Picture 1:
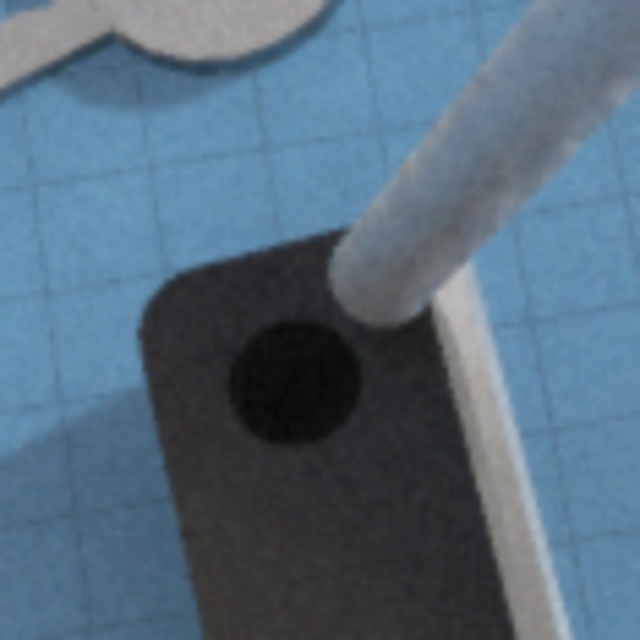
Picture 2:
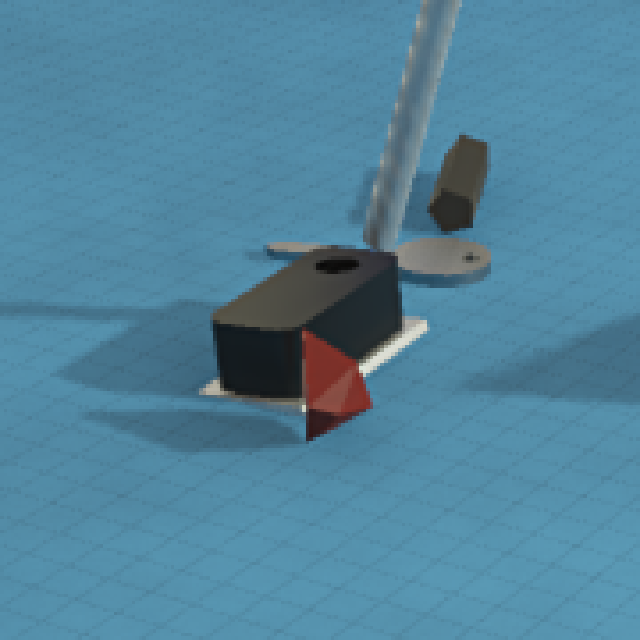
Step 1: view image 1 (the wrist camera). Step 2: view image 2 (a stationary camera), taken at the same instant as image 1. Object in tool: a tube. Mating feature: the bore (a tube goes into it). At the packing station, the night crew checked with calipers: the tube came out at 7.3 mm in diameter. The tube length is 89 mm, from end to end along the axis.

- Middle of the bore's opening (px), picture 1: (295,382)
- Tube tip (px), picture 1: (379,277)
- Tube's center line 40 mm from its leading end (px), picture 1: (561,73)
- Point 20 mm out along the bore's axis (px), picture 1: (225,291)
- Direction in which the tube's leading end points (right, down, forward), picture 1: [-0.43, 0.22, 0.88]
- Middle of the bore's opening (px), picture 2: (337,265)
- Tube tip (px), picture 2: (378,239)
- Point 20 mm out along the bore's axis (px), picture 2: (327,173)
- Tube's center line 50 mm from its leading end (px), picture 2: (430,42)
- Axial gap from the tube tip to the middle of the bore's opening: 5 mm
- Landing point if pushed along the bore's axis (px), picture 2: (381,263)
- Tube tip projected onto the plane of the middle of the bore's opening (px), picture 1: (393,300)
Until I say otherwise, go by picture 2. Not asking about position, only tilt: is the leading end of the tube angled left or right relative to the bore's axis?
Left
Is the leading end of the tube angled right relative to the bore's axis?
No
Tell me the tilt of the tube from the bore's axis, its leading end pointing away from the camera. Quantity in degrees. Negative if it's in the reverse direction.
20
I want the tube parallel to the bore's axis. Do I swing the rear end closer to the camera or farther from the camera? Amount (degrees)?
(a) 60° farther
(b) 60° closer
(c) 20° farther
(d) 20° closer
c
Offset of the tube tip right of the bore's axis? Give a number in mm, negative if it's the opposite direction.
9
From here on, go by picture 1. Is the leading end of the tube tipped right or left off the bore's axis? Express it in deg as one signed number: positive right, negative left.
-26
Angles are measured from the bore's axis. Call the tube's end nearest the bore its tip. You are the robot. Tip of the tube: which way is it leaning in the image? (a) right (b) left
b
